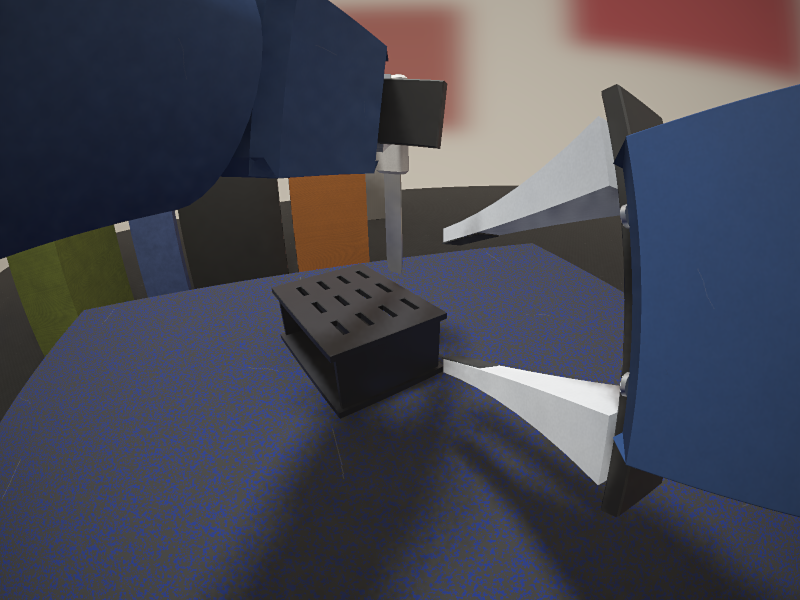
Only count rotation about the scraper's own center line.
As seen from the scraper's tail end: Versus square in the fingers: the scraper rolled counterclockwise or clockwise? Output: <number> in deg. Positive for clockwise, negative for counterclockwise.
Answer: 26
